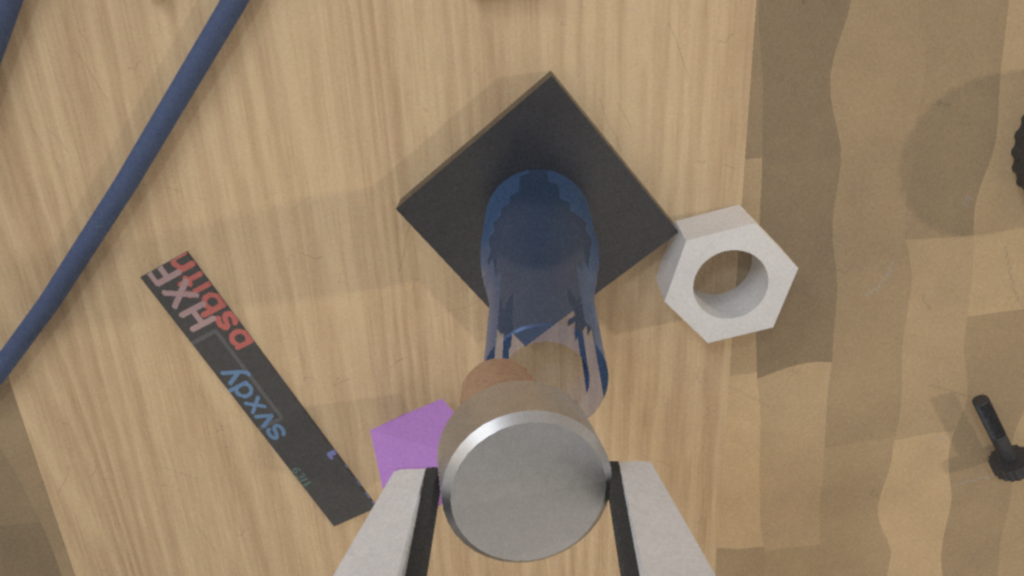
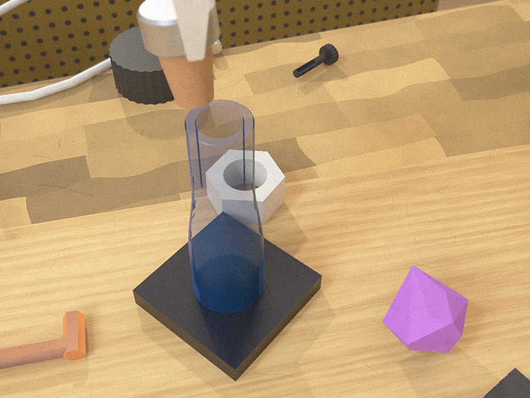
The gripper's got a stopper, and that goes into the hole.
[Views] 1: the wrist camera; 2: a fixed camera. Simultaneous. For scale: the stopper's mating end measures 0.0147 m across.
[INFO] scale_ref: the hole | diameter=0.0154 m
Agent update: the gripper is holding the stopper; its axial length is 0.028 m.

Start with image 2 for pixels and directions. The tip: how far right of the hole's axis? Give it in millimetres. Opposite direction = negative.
-7

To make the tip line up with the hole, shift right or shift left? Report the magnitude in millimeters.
Right, 7 mm

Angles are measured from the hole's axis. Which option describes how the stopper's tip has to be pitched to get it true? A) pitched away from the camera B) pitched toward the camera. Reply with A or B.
A

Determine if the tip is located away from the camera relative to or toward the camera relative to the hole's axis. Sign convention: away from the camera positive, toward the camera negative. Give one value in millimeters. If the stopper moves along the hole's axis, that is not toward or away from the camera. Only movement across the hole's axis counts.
-8

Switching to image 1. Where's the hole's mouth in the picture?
[545, 381]

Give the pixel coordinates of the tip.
[497, 392]

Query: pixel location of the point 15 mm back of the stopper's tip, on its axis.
[512, 439]

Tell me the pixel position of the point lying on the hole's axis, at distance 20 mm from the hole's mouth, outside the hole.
[548, 447]

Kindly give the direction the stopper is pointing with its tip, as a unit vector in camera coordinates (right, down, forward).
[-0.15, -0.30, 0.94]

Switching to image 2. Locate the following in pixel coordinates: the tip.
[195, 98]

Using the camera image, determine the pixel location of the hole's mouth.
[219, 121]

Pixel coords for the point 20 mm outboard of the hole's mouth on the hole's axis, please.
[216, 69]

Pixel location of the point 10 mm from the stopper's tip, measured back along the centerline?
[188, 67]

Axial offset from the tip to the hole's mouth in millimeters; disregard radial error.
16 mm

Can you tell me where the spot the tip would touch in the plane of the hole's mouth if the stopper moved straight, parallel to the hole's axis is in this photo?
[198, 140]

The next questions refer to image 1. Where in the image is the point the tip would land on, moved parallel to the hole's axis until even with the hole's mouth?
[500, 342]
